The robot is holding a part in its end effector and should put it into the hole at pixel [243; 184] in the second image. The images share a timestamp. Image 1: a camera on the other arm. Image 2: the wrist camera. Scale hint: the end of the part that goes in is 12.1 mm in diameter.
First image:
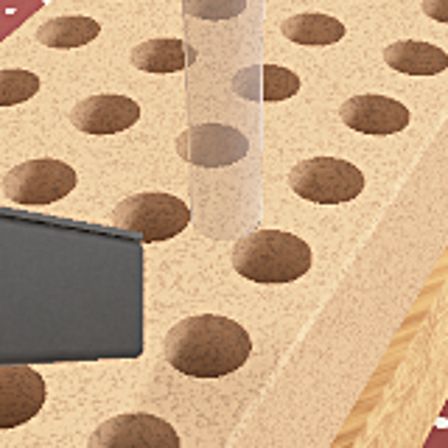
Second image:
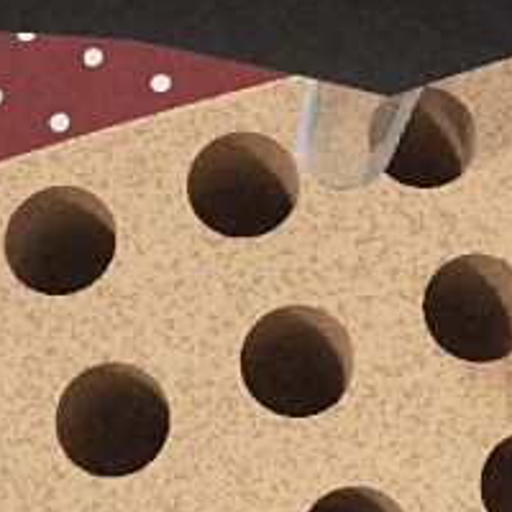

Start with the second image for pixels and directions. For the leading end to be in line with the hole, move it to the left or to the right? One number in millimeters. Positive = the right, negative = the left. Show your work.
Leading end at [344, 146], hole at [243, 184]
Gap along the axis ≈ 16.3 mm
Pushed straight in, it lands at [332, 183]
Its miss has a component of 87.2 px to the right
Scale that way ≈ 7.37 px/mm
Offset = 87.2 / 7.37 = 11.8 mm
So: -11.8
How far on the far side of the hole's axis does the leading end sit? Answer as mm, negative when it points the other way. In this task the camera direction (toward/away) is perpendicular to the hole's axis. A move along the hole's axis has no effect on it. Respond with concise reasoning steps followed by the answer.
The second image: leading end at [344, 146], hole at [243, 184]
The first image: leading end at [226, 220], hole at [271, 256]
Let g be the gap along the axis, d the offset away from the second image's camera, and s the offset to the right in the second image
s ≈ 11.8 mm
In the second image it looks 5.6 mm out along the axis: 0.29 g + 0.95 d - 0.1 s = 5.6
In the first image it looks 6.0 mm out along the axis: 0.74 g - 0.52 d - 0.42 s = 6.0
Solving: g = 16.3 mm, d = 2.2 mm
So: 2.2
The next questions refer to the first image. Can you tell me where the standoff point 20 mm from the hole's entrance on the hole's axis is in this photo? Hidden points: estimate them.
[273, 171]
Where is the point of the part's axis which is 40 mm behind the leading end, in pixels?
[223, 21]
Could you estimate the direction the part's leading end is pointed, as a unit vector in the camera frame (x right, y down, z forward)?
[0.04, 0.60, 0.80]
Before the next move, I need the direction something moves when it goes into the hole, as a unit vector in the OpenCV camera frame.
[0.04, 0.60, 0.80]
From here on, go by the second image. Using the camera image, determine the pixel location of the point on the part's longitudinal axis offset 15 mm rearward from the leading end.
[357, 105]
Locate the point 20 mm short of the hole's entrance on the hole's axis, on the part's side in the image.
[247, 137]
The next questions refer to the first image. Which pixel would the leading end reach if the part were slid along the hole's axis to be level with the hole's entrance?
[226, 289]
